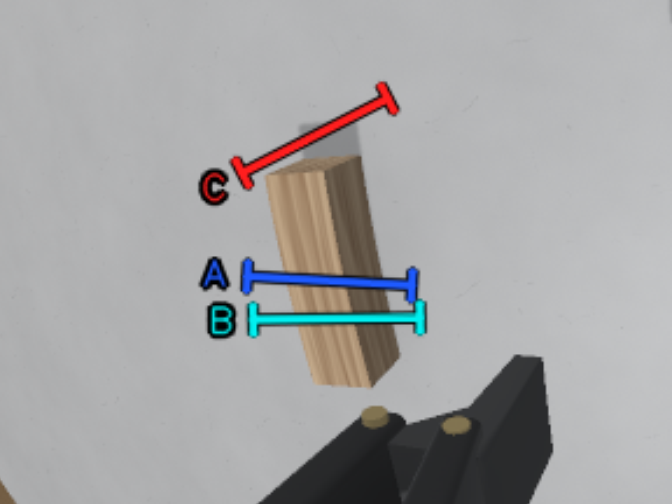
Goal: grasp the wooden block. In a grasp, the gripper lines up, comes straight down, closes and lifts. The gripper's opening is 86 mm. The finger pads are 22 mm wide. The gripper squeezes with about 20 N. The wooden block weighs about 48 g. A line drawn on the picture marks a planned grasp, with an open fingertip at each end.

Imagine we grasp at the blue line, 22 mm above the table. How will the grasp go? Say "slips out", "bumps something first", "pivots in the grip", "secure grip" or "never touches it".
secure grip
